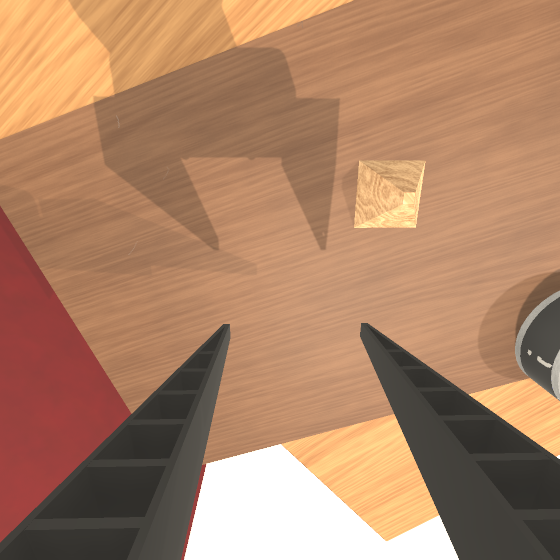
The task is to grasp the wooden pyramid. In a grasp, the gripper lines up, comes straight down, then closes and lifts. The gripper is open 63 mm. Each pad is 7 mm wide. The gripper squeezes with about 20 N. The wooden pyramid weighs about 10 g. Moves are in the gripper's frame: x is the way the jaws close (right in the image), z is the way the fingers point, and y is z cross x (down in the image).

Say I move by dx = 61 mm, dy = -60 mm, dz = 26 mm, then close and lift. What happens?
The fingers miss it, and close on air.
